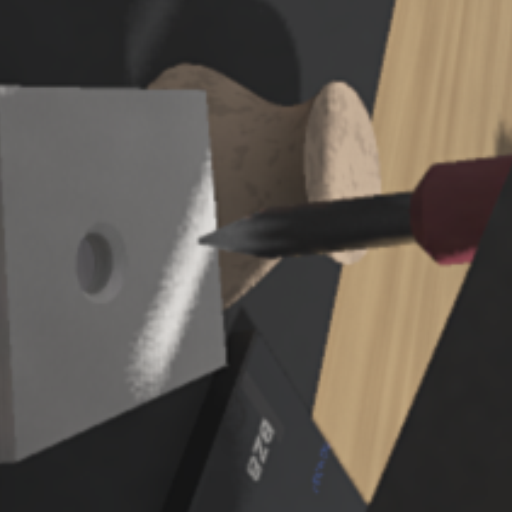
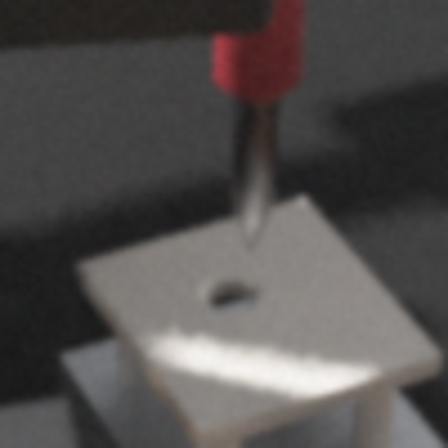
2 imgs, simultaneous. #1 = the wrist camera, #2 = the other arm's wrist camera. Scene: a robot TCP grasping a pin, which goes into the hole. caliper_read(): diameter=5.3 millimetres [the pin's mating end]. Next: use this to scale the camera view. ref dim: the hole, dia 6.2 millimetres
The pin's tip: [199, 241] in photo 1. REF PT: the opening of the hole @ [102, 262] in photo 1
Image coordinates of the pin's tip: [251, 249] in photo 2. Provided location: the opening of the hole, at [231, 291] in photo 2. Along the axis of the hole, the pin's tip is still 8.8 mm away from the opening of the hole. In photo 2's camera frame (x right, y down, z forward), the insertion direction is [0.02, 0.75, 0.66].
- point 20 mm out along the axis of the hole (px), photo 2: [235, 163]
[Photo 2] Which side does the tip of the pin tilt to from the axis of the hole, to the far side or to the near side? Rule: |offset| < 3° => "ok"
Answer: ok
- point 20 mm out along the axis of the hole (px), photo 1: [287, 241]
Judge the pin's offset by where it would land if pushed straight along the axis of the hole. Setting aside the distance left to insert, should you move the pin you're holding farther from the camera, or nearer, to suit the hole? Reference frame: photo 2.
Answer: Farther
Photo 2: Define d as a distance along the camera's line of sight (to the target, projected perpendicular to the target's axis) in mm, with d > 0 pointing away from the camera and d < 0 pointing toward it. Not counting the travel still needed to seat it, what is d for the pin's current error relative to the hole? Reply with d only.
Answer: -2.5
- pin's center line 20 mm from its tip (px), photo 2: [256, 115]
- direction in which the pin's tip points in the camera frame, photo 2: [0.02, 0.75, 0.66]
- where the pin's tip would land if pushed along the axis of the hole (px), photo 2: [249, 304]
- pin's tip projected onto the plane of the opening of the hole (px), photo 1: [121, 249]
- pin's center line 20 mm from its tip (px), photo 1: [383, 220]
